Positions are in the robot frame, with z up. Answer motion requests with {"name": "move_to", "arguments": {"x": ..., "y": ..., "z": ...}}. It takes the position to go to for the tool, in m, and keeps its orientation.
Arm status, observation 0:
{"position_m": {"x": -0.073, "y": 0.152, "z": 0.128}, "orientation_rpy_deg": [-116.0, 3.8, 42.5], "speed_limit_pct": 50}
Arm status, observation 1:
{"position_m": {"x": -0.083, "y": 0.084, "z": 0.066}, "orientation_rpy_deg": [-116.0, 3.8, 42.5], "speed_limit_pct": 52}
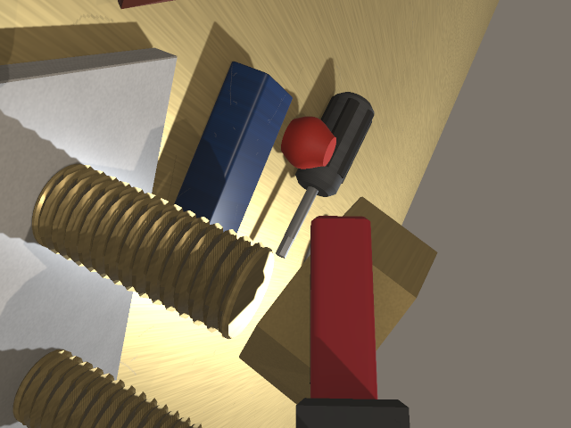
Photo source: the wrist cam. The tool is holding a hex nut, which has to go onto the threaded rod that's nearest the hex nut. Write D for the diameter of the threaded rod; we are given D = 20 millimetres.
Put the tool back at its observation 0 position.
{"name": "move_to", "arguments": {"x": -0.073, "y": 0.152, "z": 0.128}}
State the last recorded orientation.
[-116.0, 3.8, 42.5]
